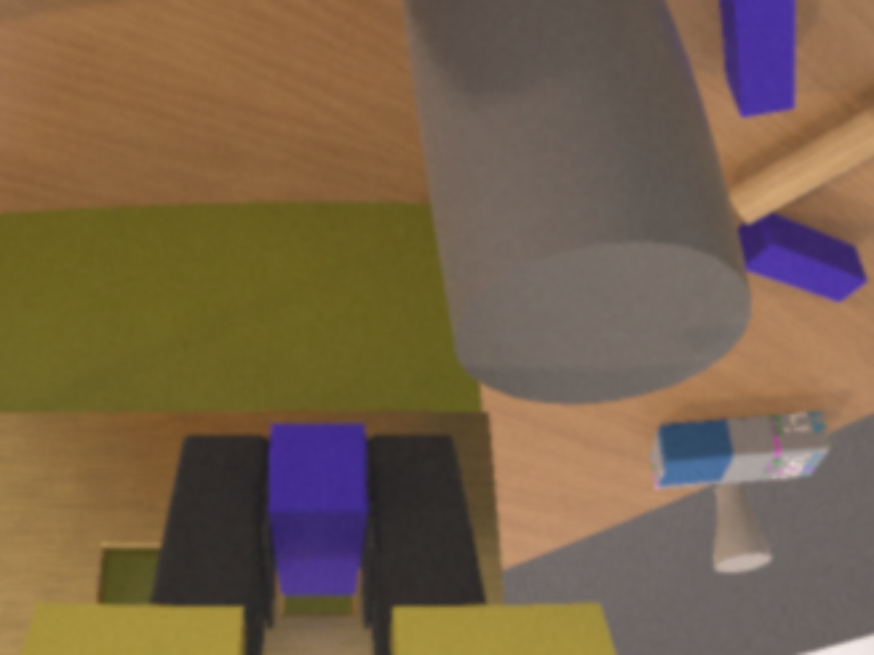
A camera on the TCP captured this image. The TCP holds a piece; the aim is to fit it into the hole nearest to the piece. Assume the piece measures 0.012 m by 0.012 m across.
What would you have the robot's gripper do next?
It's lined up and straight, so guide it straight in.
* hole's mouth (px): [318, 579]
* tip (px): [318, 560]
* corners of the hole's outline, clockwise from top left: [283, 547], [352, 546], [353, 613], [283, 613]
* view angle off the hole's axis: 16.1°
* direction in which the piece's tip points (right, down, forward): [0.00, 0.40, 0.92]
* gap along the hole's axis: 11.2 mm
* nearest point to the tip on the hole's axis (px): [318, 561]
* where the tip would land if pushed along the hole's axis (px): [318, 579]
